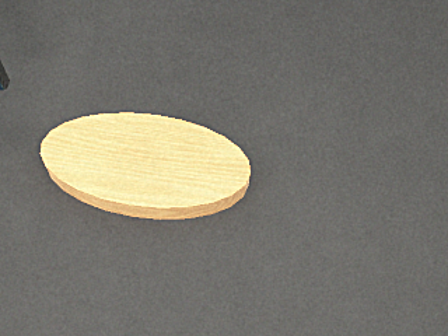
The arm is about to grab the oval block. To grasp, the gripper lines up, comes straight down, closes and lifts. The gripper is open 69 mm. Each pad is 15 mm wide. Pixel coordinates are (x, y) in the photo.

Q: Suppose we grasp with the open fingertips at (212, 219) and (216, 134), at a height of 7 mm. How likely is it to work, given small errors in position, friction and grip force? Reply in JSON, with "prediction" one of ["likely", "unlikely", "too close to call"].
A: {"prediction": "too close to call"}
